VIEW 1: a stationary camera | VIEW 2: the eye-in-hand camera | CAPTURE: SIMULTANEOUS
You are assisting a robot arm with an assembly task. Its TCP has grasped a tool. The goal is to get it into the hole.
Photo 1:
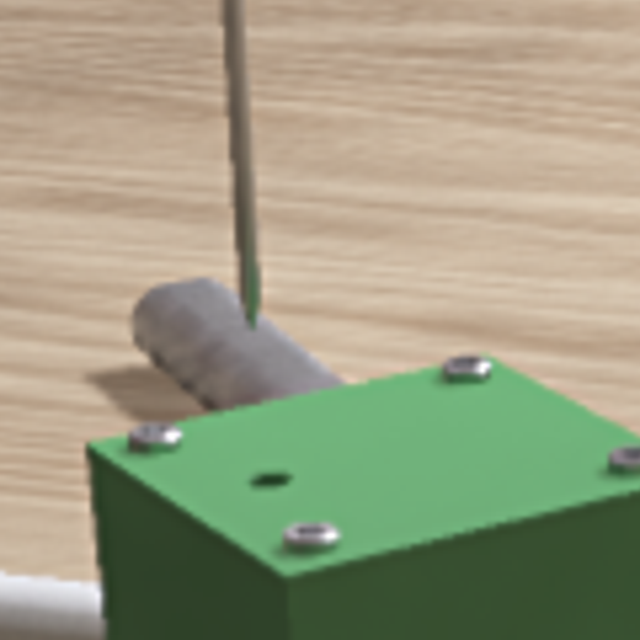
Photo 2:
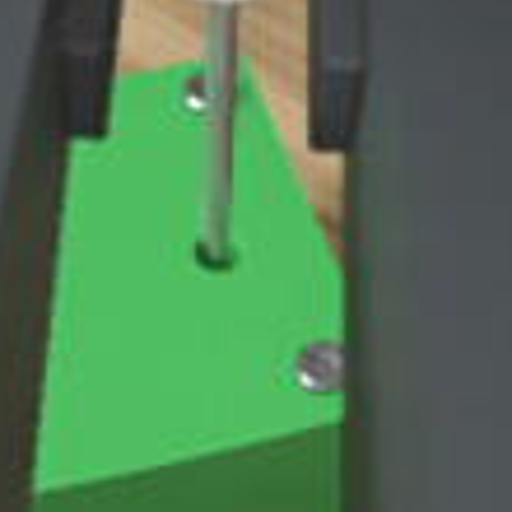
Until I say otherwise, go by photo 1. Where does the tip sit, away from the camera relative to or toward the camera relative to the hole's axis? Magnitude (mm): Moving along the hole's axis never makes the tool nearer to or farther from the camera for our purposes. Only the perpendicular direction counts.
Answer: 9.2 mm away

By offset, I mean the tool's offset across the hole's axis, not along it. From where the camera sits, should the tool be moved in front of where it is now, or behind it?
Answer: in front
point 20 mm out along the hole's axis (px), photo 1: [252, 292]
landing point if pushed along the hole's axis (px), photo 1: [262, 449]
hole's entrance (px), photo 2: [218, 251]
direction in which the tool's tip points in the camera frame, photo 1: [-0.01, 0.91, 0.40]
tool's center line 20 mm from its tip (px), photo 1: [241, 142]
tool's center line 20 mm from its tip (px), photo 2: [219, 125]
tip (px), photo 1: [252, 330]
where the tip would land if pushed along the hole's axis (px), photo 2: [210, 328]
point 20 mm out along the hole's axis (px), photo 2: [227, 134]
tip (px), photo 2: [216, 258]
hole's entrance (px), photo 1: [268, 479]
